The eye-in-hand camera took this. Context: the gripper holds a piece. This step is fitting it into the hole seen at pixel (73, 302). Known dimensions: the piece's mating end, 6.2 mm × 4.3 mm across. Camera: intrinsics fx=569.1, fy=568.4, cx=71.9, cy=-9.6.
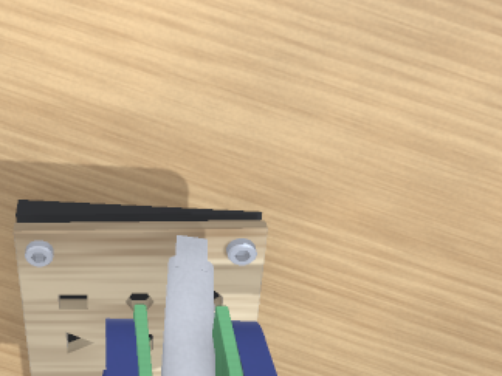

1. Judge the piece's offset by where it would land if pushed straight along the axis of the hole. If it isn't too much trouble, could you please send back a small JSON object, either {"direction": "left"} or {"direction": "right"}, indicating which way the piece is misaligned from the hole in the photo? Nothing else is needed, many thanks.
{"direction": "right"}

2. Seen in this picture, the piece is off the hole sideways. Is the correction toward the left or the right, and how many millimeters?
Toward the left, 26.8 mm

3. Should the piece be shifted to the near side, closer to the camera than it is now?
No

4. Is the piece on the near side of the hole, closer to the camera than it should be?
Yes

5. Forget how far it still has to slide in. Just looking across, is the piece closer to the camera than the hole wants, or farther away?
closer

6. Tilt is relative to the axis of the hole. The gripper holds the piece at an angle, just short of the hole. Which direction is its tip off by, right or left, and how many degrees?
Right, 9.9 degrees

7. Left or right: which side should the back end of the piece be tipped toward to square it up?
Right

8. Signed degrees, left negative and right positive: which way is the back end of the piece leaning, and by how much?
-9.9°
